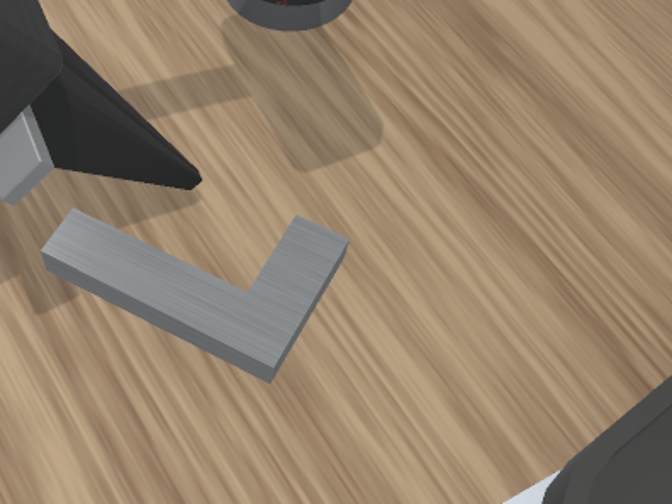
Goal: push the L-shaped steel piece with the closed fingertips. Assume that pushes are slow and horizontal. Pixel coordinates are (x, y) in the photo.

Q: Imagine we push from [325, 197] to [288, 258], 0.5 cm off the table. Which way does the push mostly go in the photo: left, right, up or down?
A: down

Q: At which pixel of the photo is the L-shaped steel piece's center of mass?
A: [205, 288]

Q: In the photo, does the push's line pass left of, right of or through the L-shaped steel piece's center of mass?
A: Right of it

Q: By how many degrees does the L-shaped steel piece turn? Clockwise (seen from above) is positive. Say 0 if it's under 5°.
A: 9
